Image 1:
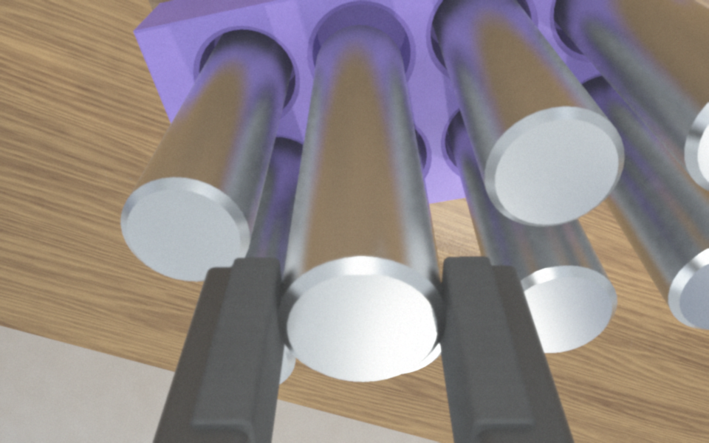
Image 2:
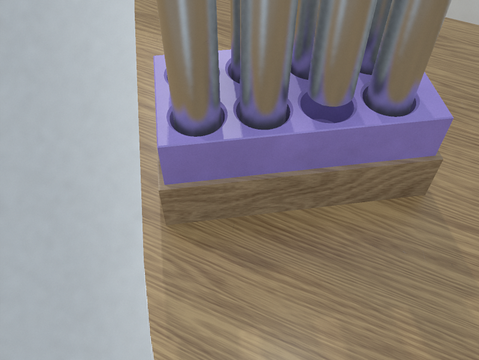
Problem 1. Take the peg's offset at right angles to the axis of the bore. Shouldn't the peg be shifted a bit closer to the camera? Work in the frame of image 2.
Yes
